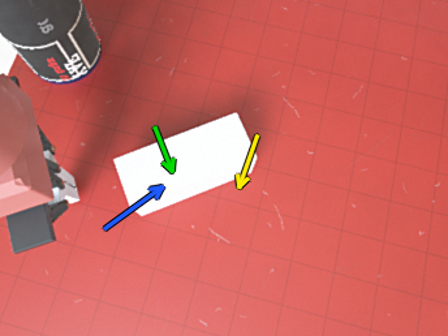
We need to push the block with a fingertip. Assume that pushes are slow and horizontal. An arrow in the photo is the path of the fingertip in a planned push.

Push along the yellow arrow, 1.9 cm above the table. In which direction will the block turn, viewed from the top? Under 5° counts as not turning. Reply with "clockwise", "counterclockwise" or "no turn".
clockwise
